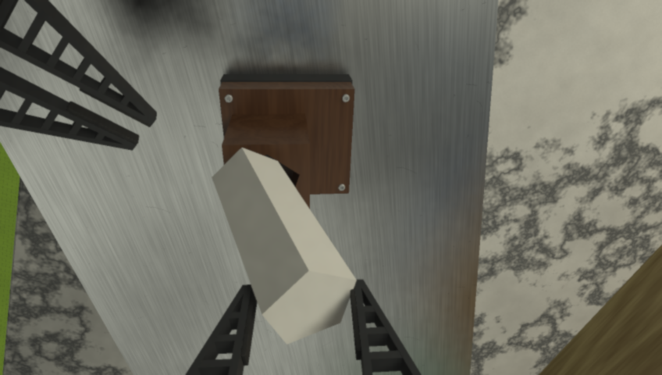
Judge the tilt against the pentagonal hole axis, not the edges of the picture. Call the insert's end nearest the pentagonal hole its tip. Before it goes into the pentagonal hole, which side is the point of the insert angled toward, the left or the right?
It's angled toward the left.
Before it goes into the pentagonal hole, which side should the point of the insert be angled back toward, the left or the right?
It should be angled back toward the right.
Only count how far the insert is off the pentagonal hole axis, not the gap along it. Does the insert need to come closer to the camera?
No.
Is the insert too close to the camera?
Yes.
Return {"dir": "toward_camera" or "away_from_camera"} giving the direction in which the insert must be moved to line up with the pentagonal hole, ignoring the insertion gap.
{"dir": "away_from_camera"}
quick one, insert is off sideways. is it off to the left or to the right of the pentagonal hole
to the left
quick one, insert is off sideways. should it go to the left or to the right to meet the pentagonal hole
to the right
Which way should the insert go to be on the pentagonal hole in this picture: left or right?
right
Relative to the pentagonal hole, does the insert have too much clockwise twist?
No.
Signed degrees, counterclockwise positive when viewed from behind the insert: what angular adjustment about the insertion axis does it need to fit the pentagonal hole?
-5
